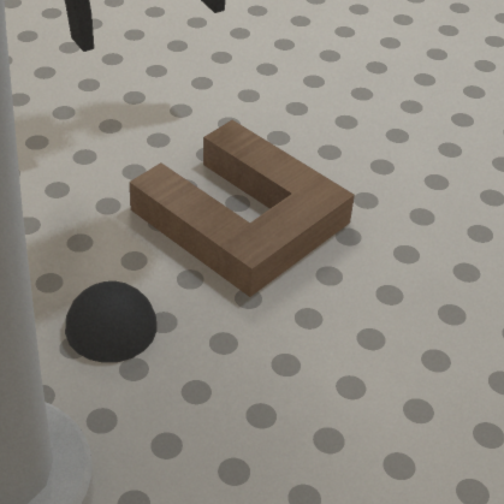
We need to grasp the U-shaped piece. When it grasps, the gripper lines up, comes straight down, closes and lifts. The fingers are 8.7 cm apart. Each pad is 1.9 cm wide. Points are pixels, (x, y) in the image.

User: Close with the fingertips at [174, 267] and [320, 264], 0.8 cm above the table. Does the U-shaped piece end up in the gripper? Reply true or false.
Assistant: false
